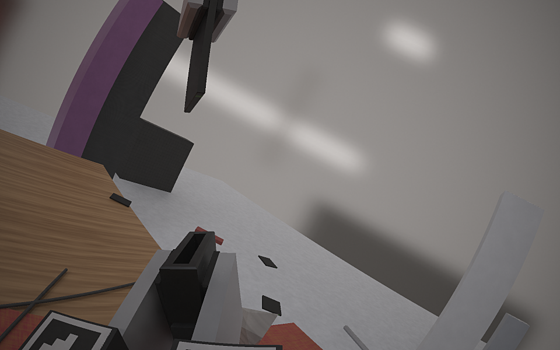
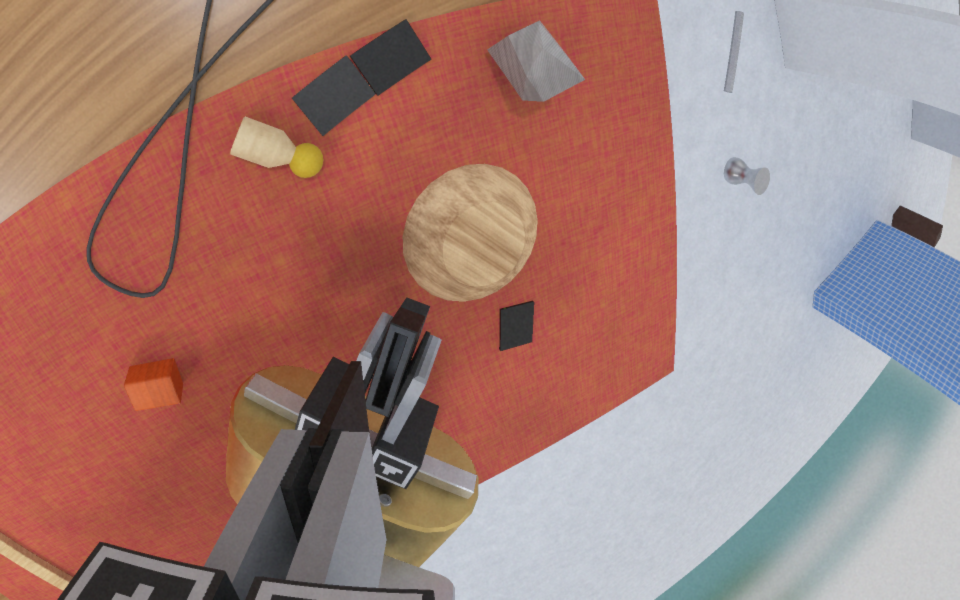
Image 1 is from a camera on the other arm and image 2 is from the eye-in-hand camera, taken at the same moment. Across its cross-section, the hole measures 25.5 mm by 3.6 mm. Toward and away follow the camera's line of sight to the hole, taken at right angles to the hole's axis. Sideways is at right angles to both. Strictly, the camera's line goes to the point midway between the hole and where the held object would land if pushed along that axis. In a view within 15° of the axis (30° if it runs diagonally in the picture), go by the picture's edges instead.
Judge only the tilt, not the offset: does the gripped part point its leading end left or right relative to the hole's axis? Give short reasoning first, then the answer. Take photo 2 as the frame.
Leading end at (362, 412)
10 mm back along its center line: (353, 437)
If it were straight, that would be at (348, 438)
The difference has a component of 3.8 px right
At about 5.17 px/mm, that's 3.8 / 5.17 = 0.7 mm
Its rear end leans asin(0.7 / 10) = 4° that way, so its leading end points left
Answer: Left
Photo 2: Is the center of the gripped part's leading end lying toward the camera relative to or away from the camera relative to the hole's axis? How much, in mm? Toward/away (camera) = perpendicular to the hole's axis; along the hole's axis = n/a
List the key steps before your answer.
Photo 2: leading end at (362, 412), hole at (388, 372)
Photo 1: leading end at (193, 104), hole at (191, 245)
Let g be the gap along the axis, d the offset away from photo 2's camera, and s the offset to the right in photo 2
s ≈ -1.2 mm
In photo 2 it looks 10.2 mm out along the axis: 0.5 g + 0.87 d + 0.01 s = 10.2
In photo 1 it looks 39.1 mm out along the axis: 0.96 g - 0.27 d - 0.11 s = 39.1
Solving: g = 37.8 mm, d = -10.0 mm
Answer: 10.0 mm toward
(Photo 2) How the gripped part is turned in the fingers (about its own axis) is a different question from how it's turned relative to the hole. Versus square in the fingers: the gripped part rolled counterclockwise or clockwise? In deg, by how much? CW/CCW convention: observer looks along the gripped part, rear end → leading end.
0°
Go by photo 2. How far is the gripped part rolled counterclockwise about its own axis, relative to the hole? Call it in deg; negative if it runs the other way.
21
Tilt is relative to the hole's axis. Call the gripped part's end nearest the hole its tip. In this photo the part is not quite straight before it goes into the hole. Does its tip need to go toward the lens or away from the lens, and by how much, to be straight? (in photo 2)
Toward the lens, 5°
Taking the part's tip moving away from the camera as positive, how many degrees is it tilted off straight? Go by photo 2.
5°
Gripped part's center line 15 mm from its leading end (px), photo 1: (198, 56)
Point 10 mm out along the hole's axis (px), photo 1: (188, 207)
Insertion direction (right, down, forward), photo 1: [0.04, 1.00, 0.06]
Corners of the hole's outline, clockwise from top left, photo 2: (395, 332), (407, 337), (382, 409), (371, 405)
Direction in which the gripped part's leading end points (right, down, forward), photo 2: [-0.05, -0.26, 0.96]
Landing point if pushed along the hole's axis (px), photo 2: (399, 343)
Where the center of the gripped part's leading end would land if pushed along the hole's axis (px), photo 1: (199, 235)
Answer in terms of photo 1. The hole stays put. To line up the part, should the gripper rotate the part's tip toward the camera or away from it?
Rotate the tip 3° away from the camera.
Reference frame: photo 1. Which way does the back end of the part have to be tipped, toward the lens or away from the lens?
Toward the lens
